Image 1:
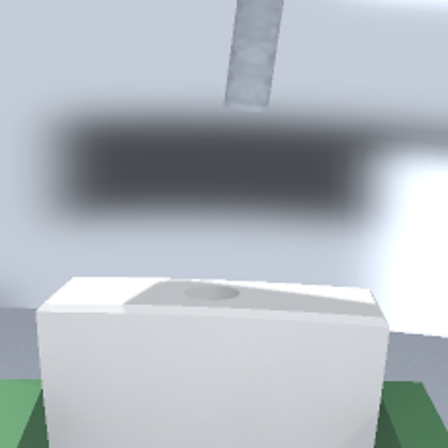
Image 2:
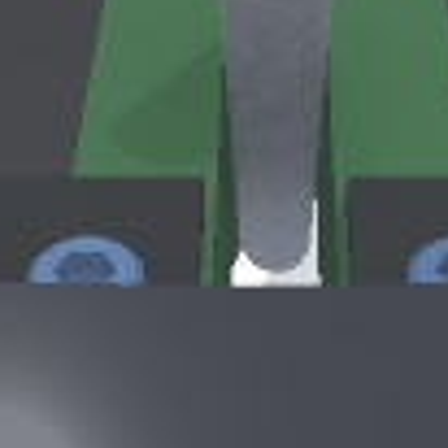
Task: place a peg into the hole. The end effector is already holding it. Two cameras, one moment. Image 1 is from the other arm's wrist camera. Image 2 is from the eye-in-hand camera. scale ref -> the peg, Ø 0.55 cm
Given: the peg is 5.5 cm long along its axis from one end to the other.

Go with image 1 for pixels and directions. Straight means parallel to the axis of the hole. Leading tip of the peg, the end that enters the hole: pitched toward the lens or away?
Away

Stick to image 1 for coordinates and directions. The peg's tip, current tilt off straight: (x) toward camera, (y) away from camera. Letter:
y

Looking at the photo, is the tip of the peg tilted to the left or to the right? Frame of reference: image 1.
To the left.

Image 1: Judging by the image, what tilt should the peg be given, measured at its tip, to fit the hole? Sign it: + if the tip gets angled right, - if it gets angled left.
5°

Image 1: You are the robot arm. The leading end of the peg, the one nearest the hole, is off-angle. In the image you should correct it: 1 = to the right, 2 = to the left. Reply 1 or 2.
1

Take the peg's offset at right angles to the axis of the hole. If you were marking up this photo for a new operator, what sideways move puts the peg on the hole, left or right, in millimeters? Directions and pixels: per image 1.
Left, 4 mm

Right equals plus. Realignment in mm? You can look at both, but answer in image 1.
-4 mm

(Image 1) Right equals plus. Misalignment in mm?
4 mm
